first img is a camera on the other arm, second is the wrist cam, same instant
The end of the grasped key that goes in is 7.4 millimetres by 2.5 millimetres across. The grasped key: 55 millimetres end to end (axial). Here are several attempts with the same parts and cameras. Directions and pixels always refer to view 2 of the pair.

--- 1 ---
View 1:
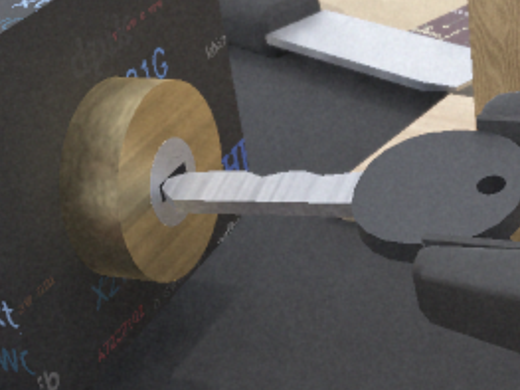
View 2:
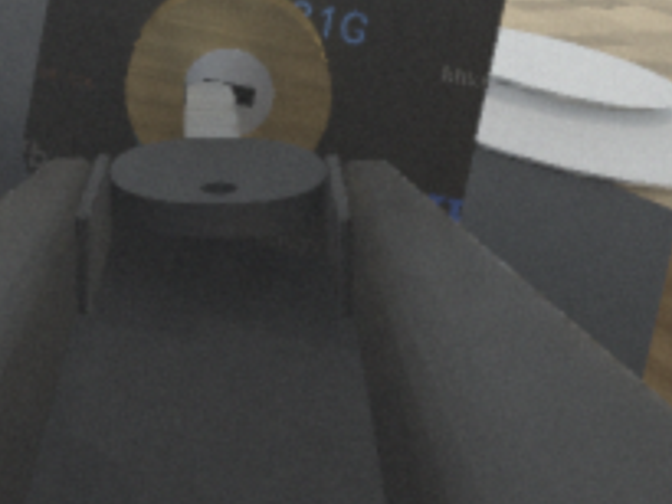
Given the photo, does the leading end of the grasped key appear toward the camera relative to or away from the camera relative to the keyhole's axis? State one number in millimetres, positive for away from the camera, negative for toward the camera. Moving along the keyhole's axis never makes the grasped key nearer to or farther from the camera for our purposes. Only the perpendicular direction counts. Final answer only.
-0.3

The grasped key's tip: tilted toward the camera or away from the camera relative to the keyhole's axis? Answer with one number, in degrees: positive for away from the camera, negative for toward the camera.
3
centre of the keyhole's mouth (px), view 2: [227, 92]
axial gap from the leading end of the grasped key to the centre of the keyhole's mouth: 0.3 mm

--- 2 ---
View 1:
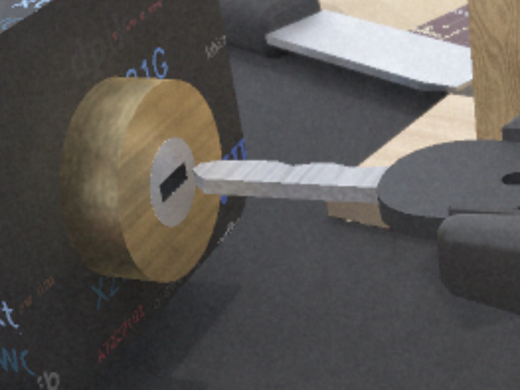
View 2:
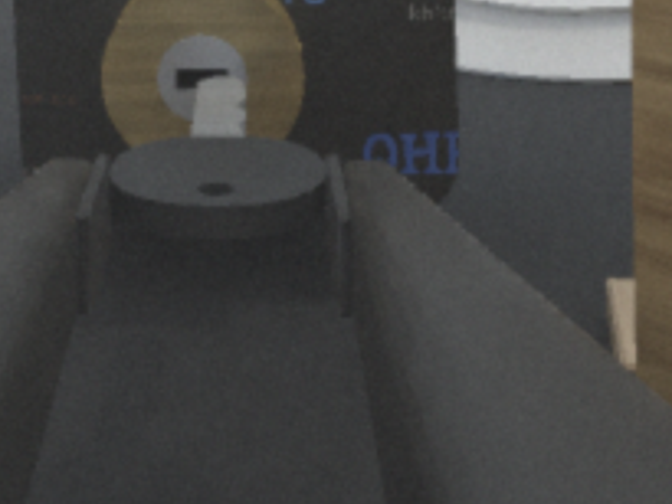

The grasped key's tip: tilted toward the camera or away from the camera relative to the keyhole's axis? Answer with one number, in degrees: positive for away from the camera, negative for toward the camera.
2
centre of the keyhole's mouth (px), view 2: [202, 78]
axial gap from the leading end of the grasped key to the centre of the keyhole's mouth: 2.3 mm

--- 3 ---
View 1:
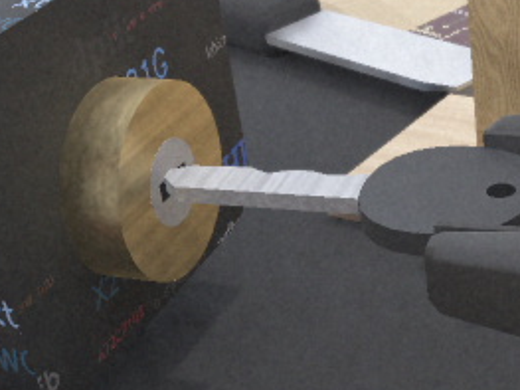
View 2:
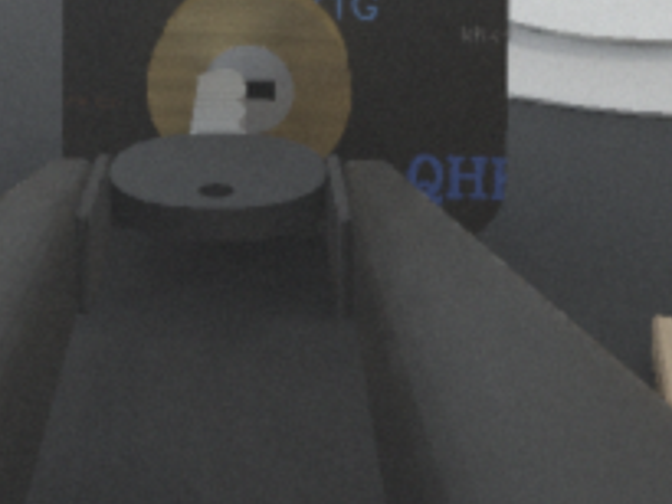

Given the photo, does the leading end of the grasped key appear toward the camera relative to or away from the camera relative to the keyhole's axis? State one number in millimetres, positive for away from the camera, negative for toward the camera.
-1.5
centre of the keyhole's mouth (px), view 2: [248, 89]
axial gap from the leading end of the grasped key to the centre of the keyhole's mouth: 1.5 mm

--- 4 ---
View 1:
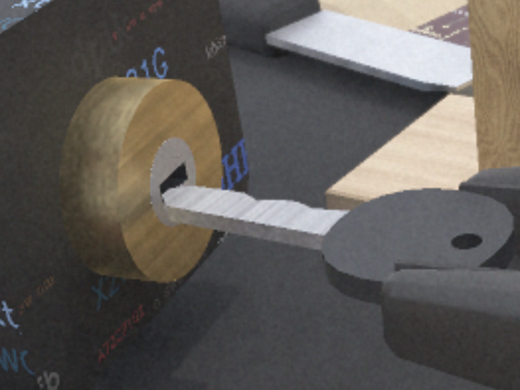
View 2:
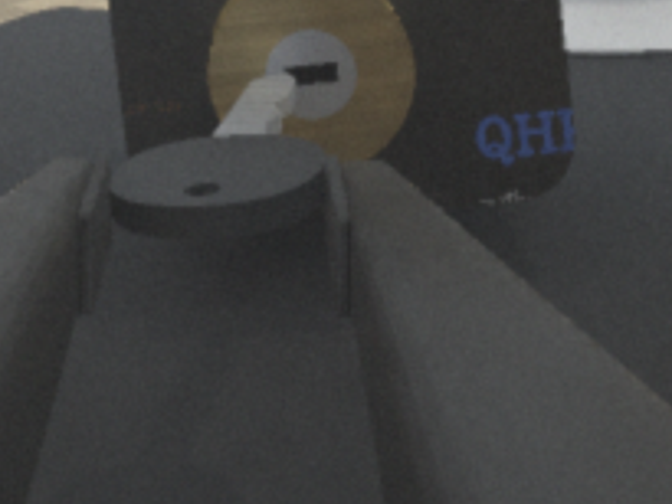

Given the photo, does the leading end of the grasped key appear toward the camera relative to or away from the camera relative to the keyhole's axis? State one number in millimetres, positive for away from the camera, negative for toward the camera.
0.2

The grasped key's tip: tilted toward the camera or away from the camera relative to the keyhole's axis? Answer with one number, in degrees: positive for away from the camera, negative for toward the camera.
2
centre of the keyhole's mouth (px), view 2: [311, 74]
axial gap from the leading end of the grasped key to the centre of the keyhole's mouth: 1.6 mm

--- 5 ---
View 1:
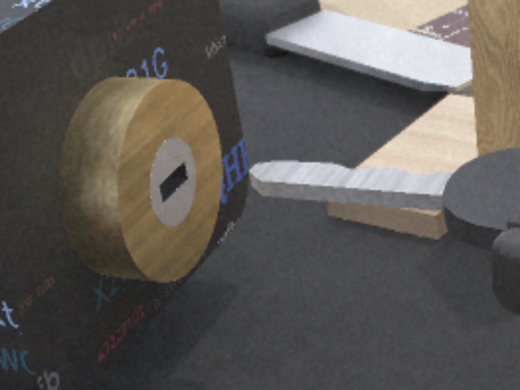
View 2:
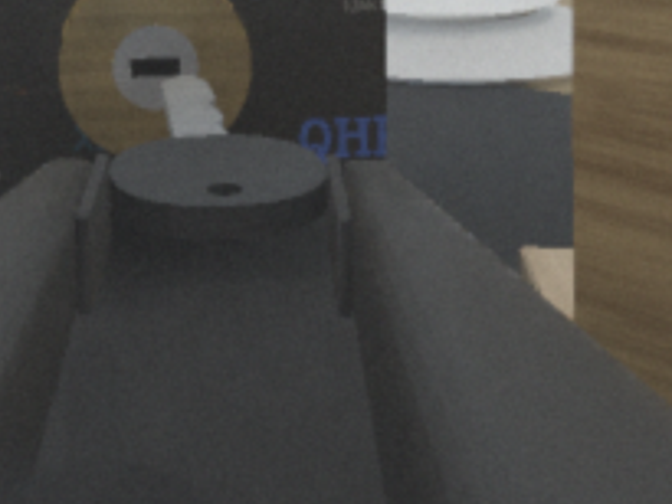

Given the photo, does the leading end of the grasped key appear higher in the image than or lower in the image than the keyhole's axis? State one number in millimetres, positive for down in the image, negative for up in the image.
-0.3

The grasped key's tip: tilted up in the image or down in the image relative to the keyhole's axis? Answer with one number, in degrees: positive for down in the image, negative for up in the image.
0
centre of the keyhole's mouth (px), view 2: [155, 67]
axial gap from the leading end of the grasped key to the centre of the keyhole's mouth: 11.7 mm

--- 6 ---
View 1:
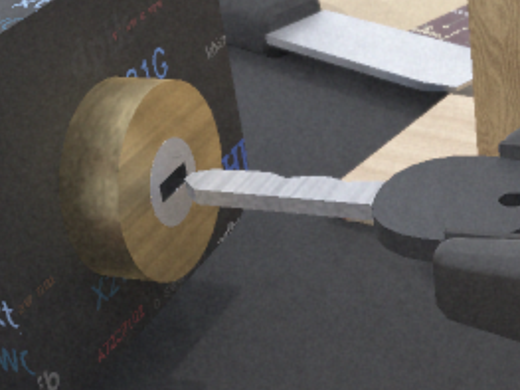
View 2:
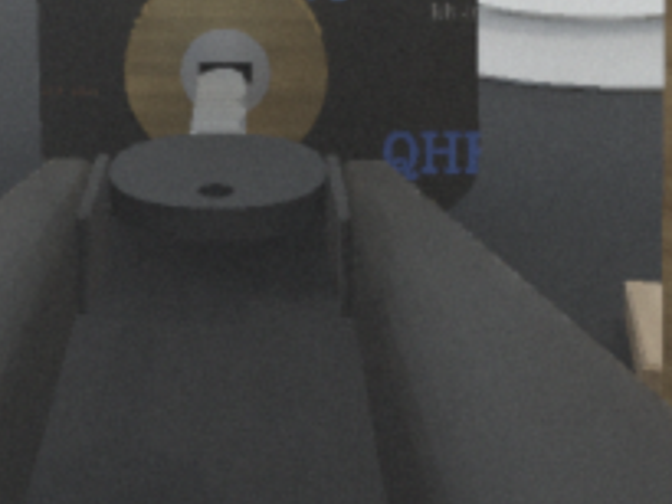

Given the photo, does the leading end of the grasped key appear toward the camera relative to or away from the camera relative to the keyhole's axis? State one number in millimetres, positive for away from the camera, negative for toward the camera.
0.0

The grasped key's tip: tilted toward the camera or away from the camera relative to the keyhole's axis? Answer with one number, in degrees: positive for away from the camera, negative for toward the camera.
0
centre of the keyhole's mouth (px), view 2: [225, 72]
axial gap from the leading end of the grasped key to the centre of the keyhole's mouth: 2.7 mm
